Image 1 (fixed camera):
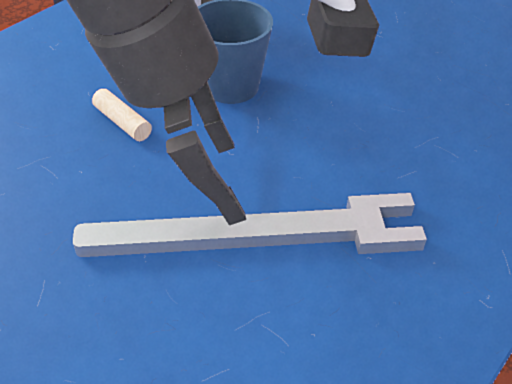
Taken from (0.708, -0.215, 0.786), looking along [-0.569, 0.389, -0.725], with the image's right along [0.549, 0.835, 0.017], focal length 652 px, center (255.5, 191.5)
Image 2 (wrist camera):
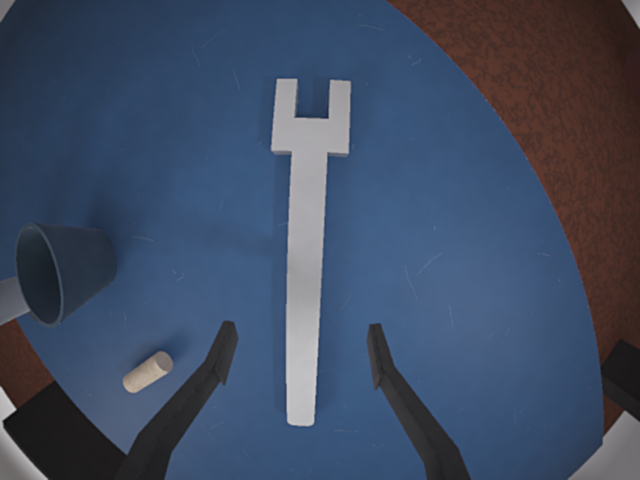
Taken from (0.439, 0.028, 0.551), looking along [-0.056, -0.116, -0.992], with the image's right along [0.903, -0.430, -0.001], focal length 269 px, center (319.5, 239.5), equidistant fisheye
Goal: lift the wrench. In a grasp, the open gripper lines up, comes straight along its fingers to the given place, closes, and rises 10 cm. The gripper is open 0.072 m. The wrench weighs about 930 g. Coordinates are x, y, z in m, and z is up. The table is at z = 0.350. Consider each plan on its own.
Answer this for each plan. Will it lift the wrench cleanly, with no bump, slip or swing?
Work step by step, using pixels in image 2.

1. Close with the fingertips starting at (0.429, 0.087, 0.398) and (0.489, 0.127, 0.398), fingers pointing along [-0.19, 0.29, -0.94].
Open fingertips: (261, 123) and (324, 36)
Their height above the table: 0.048 m
Way in: clear.
Between the pads: nothing. They close 0.034 m short of it.
Answer: No.

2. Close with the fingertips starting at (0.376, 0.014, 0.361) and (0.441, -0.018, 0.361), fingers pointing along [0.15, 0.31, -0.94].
Open fingertips: (250, 259) and (348, 261)
Their height above the table: 0.011 m
Way in: clear.
The fingers overlap it by 0.007 m from their tips.
Width at the pads: 0.024 m
Once gripped, the pads press on it head-on.
Weight: about 930 g
Center of mass: (305, 258)
The pads can hold that.
Answer: Yes.

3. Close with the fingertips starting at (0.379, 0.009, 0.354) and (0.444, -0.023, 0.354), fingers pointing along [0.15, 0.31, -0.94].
Open fingertips: (259, 263) and (354, 263)
Their height above the table: 0.004 m
Way in: clear.
The fingers overlap it by 0.013 m from their tips.
Width at the pads: 0.024 m
Once gripped, the pads press on it head-on.
Weight: about 930 g
Center of mass: (305, 258)
The pads can hold that.
Answer: Yes.

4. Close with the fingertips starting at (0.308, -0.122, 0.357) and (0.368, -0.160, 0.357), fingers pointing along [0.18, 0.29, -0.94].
Open fingertips: (263, 412) and (337, 420)
Their height above the table: 0.007 m
Way in: clear.
The fingers overlap it by 0.008 m from their tips.
Width at the pads: 0.024 m
Once gripped, the pads press on it head-on.
Weight: about 930 g
Center of mass: (305, 258)
That's more twist than the pads can resist.
Answer: No.

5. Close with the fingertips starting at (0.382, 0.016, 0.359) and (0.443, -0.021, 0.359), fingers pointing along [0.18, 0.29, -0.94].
Open fingertips: (256, 253) and (353, 263)
Their height above the table: 0.009 m
Way in: clear.
The fingers overlap it by 0.008 m from their tips.
Width at the pads: 0.024 m
Once gripped, the pads press on it head-on.
Weight: about 930 g
Center of mass: (305, 258)
The pads can hold that.
Answer: Yes.
